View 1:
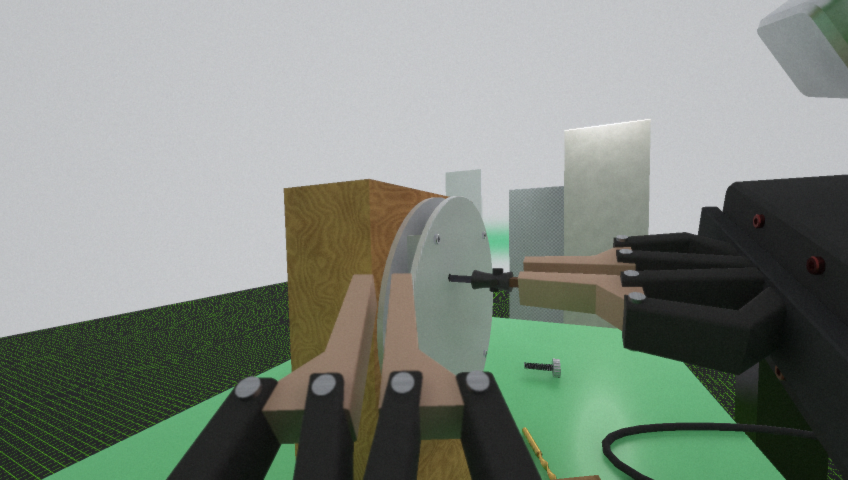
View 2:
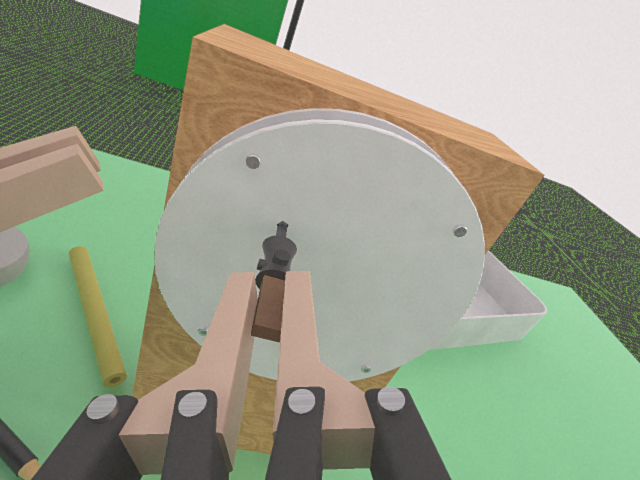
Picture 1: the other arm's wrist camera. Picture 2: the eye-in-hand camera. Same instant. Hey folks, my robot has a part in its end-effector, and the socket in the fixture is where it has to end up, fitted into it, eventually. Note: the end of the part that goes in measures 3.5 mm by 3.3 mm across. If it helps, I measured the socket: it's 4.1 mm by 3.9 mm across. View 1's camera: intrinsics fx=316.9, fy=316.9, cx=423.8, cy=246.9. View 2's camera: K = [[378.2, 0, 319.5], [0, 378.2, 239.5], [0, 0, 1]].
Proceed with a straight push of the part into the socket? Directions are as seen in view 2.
Yes. It's lined up and straight, so push it straight in.
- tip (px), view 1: (449, 278)
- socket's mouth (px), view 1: (449, 277)
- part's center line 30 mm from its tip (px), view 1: (510, 281)
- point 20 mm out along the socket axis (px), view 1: (489, 279)
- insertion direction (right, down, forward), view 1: [-0.89, -0.01, 0.45]
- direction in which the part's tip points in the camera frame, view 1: [-0.89, -0.01, 0.46]
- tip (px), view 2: (282, 226)
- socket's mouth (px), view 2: (282, 226)
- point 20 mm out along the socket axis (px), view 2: (278, 260)
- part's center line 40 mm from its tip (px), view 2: (271, 307)
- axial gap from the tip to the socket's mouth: 0.2 mm
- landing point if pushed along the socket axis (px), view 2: (282, 226)
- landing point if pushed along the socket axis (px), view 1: (449, 278)
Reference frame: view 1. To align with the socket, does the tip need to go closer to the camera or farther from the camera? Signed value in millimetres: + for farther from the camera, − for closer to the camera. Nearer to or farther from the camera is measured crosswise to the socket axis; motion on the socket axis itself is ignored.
0.0
